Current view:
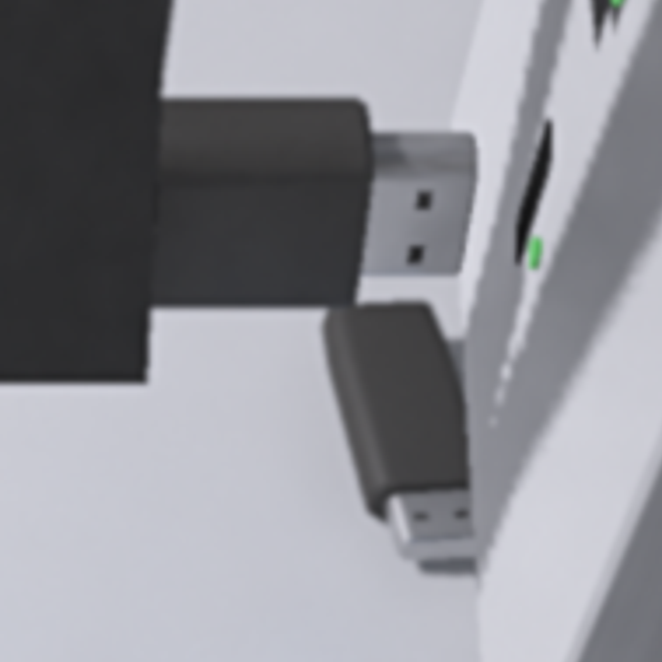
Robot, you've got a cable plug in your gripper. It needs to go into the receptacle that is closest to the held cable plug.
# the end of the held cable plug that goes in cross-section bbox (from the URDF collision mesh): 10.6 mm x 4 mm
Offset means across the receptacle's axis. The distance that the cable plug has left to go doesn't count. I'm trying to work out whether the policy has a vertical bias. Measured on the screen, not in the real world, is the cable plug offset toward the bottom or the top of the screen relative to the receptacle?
Bottom

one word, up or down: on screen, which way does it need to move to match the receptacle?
up

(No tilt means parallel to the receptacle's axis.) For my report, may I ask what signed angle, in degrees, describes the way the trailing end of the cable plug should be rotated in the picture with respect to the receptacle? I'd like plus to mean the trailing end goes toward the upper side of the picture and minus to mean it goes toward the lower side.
+6°

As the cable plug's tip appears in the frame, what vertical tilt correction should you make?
Tip tilted down
